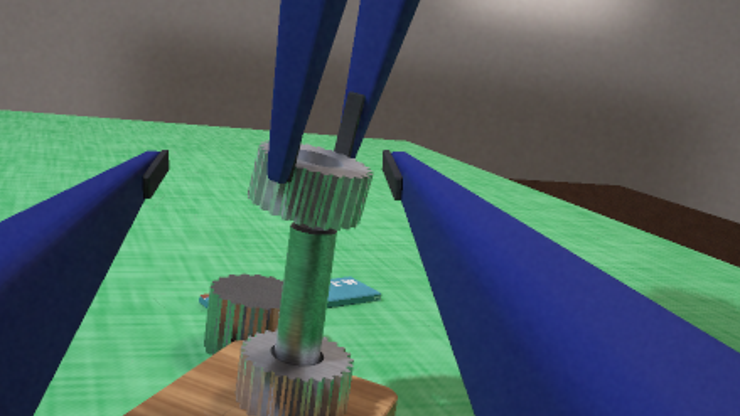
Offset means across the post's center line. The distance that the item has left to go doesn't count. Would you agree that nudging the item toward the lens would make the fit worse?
No
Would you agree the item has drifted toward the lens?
No
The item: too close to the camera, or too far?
Too far
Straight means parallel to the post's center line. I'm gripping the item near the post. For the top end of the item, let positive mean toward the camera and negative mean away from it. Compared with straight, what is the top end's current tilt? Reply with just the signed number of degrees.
3
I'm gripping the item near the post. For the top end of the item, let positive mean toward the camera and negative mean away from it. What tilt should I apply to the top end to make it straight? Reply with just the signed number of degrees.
-3
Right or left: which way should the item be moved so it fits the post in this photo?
right
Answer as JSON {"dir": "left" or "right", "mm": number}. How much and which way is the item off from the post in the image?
{"dir": "left", "mm": 3.6}
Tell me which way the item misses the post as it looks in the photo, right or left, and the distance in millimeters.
Left, 3.6 millimeters
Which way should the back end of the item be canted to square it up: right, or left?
It should be canted left.
